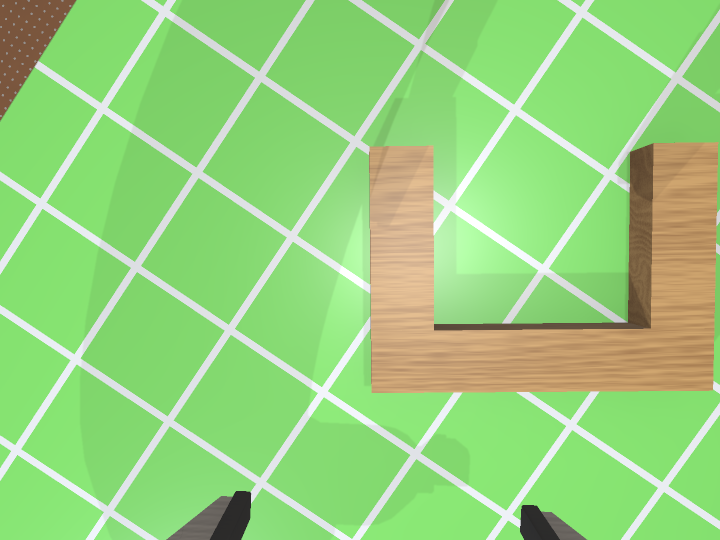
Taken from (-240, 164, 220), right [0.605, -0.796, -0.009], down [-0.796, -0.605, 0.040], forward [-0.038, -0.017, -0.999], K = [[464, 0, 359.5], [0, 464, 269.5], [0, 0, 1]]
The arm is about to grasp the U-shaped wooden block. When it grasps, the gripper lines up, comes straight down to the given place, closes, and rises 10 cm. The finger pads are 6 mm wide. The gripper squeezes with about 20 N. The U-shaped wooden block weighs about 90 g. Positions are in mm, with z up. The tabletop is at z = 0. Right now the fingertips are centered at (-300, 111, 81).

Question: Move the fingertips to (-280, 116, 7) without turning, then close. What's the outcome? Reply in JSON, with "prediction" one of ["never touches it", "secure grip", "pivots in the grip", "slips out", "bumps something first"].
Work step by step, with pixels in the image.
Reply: Open fingertips: (307, 377) and (484, 386)
Their height above the table: 7 mm
Way in: a finger hits the U-shaped wooden block at (492, 384).
Answer: {"prediction": "bumps something first"}

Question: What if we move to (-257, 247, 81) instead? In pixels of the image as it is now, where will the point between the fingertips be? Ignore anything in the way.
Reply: (108, 126)

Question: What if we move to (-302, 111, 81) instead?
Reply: (380, 518)

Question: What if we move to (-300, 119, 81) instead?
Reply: (366, 497)

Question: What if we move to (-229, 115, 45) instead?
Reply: (488, 306)
